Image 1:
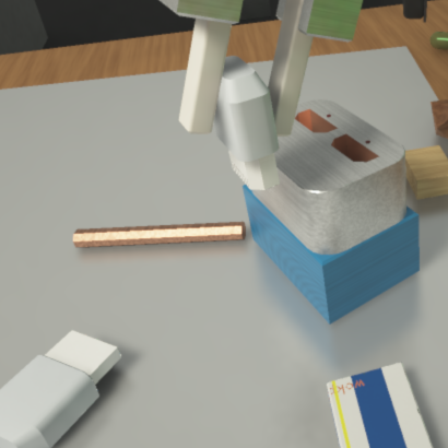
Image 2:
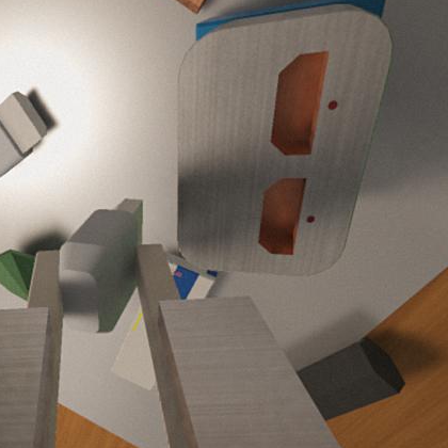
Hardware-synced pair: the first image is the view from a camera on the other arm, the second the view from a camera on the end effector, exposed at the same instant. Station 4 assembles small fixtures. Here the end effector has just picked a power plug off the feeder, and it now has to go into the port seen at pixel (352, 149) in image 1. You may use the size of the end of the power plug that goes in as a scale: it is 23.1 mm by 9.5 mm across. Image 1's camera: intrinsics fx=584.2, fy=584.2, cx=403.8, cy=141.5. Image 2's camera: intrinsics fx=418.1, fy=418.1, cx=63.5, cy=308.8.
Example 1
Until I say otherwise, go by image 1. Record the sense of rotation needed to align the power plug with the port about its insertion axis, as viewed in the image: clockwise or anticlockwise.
anticlockwise
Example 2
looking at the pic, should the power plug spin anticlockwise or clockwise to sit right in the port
anticlockwise
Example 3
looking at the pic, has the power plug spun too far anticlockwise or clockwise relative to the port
clockwise
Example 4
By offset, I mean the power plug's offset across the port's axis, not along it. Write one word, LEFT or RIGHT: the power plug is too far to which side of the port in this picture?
LEFT
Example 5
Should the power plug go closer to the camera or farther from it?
Farther
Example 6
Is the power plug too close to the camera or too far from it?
Too close
